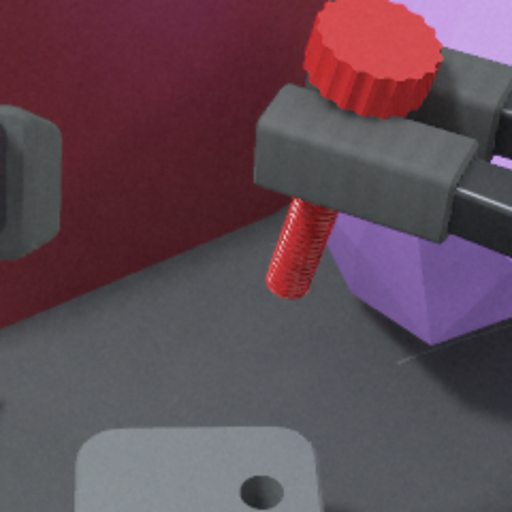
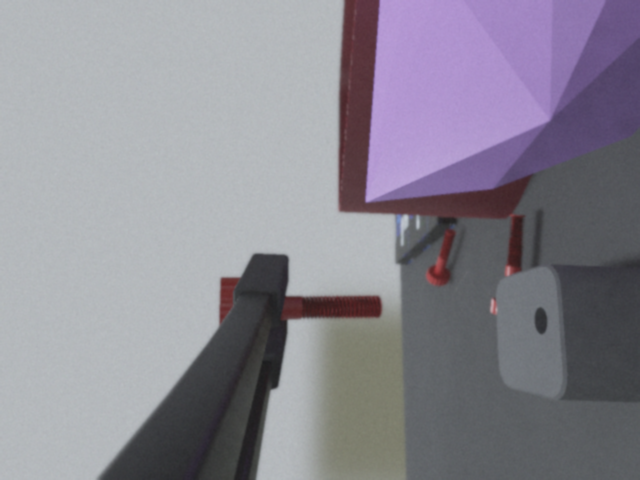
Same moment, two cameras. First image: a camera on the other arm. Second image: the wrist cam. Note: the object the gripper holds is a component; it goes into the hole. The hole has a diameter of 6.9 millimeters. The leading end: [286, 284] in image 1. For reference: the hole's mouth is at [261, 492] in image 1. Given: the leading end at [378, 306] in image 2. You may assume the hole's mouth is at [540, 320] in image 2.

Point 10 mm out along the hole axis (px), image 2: [501, 319]
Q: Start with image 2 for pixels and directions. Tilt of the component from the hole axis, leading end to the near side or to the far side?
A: Far side
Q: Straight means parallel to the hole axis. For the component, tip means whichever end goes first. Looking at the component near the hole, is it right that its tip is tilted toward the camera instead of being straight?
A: No
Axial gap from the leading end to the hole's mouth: 41.5 mm
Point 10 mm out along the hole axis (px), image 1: [265, 450]
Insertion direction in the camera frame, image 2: [1.00, 0.04, 0.02]
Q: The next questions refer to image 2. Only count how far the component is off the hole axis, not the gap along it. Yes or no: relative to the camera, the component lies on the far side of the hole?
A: No
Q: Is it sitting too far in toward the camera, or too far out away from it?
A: Too far in toward the camera
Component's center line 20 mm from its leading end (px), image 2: [299, 307]
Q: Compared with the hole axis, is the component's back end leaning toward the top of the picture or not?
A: No
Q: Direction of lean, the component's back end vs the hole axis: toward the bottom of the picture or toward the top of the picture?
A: Down
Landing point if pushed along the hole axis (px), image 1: [269, 482]
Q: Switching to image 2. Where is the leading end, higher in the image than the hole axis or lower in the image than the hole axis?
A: Higher
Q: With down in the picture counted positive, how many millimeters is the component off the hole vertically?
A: -2.0 mm
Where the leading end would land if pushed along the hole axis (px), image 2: [542, 312]
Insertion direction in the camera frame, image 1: [0.00, 0.58, 0.81]
